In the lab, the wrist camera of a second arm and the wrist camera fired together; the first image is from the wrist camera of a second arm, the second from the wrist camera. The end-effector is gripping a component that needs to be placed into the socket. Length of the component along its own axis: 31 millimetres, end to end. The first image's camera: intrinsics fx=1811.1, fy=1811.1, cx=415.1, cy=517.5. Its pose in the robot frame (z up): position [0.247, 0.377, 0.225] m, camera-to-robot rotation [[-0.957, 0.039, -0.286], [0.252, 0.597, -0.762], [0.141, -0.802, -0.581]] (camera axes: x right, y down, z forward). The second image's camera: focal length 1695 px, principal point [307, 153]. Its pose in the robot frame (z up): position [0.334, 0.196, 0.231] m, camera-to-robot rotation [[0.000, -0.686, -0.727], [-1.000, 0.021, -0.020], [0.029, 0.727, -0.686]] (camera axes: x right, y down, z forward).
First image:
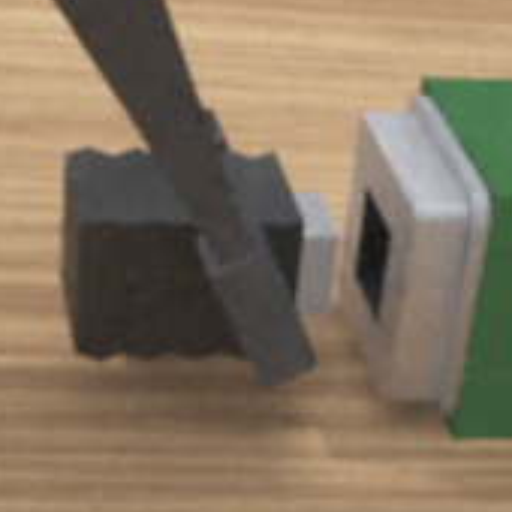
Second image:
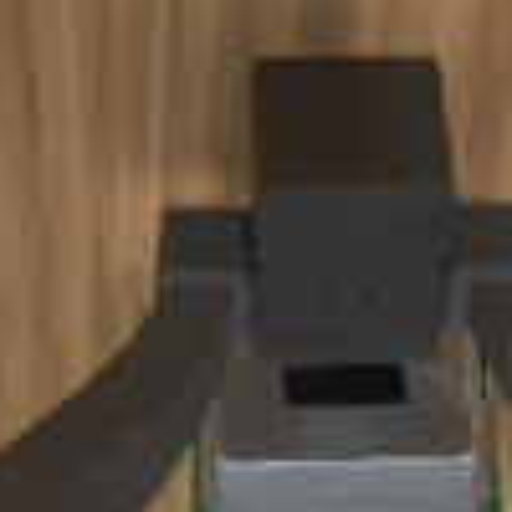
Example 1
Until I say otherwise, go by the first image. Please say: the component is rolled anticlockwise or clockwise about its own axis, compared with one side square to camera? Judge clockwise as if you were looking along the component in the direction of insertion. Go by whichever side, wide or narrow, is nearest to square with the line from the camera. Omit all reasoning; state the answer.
clockwise

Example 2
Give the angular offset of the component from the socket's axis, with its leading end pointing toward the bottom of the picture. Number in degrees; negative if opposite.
0

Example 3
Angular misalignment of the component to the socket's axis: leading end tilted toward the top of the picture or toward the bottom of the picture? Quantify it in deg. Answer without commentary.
0°

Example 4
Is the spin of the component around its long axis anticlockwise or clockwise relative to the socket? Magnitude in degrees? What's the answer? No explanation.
0°

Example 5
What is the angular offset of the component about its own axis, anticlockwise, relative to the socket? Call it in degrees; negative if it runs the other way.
0
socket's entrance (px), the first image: [372, 255]
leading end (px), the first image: [326, 254]
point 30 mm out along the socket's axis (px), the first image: [124, 254]
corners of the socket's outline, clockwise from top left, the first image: [366, 186], [391, 234], [377, 325], [354, 275]
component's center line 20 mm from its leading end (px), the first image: [160, 253]
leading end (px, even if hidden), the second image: [343, 324]
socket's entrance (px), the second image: [342, 356]
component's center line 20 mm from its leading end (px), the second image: [347, 196]
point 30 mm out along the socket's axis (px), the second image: [347, 165]
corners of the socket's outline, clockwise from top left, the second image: [283, 312], [395, 309], [403, 402], [285, 405]
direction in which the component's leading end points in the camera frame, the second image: [-0.01, 0.69, 0.73]
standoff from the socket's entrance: 5.7 mm
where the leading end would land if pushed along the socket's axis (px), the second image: [342, 357]
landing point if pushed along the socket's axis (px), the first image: [372, 254]
